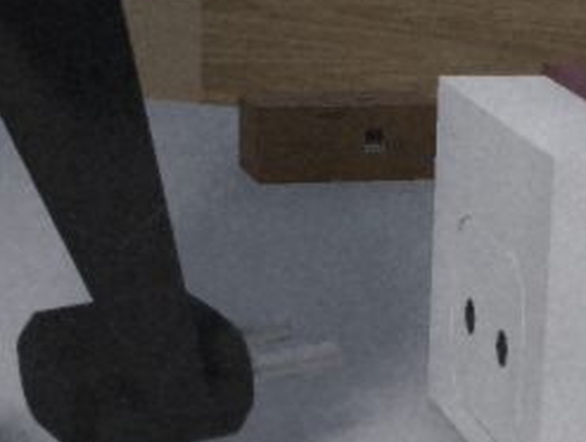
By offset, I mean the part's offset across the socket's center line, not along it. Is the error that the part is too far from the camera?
No
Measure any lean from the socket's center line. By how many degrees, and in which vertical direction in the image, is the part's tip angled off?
8.1° up
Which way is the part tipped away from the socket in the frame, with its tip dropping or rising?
rising
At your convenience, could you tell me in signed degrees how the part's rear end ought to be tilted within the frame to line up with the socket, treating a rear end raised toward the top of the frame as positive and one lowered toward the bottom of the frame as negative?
+8.1°
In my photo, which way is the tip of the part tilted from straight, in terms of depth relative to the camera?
Away from the camera
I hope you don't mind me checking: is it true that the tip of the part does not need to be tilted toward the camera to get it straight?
No
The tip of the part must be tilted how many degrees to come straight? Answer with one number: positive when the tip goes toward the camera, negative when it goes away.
+9.0°
